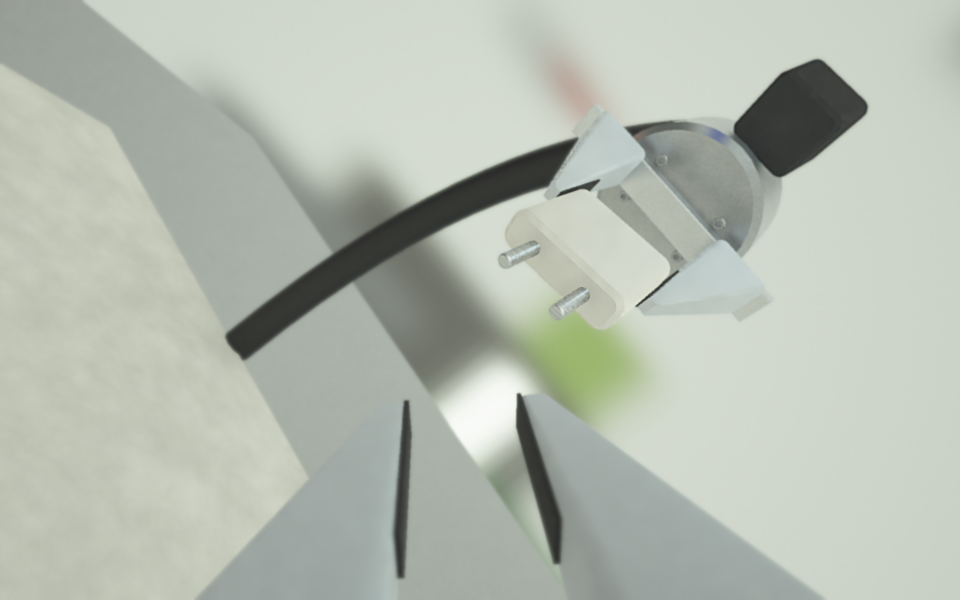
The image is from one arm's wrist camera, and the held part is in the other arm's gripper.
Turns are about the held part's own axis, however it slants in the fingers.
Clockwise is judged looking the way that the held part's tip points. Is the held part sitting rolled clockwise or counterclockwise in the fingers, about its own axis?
Clockwise
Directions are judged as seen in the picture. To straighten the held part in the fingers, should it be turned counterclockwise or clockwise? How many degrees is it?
Clockwise, 8°
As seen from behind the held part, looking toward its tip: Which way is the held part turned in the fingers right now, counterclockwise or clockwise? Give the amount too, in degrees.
Clockwise, 8°
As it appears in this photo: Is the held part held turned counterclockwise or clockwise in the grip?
Counterclockwise
